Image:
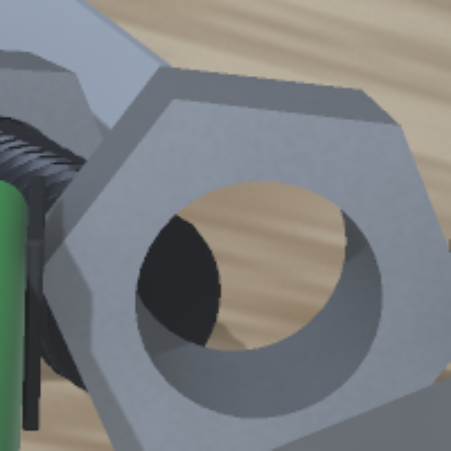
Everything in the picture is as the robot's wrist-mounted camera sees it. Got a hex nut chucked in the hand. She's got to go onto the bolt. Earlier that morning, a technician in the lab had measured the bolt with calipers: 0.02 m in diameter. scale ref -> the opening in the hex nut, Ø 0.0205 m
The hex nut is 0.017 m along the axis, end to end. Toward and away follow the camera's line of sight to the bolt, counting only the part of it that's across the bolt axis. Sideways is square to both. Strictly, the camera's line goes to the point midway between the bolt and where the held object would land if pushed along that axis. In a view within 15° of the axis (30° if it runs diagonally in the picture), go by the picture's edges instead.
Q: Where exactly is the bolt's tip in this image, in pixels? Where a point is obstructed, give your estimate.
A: [134, 306]

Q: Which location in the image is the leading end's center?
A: [235, 246]

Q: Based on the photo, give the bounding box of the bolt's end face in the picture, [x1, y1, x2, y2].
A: [47, 216, 218, 394]

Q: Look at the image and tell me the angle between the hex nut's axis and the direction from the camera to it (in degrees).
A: 17°

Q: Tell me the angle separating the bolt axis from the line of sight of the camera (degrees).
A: 30°

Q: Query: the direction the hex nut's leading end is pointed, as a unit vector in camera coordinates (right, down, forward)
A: [-0.01, -0.20, 0.98]

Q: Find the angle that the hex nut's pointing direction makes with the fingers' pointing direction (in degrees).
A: 0°

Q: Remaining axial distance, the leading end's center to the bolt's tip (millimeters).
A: 8 mm

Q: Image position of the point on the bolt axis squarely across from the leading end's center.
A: [168, 331]

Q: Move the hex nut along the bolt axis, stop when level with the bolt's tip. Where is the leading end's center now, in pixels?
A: [198, 224]

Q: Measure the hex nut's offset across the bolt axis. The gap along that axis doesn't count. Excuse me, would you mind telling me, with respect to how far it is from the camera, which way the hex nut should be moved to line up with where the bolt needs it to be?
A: Nearer the camera

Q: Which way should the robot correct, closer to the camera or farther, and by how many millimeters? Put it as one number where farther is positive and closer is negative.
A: -1 mm

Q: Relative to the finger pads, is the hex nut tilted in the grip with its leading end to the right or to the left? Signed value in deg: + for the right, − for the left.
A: 0

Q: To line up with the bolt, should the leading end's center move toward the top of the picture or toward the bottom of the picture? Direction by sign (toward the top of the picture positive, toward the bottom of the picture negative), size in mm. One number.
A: -10

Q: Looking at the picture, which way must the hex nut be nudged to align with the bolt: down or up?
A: Down

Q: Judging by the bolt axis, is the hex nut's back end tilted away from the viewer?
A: No
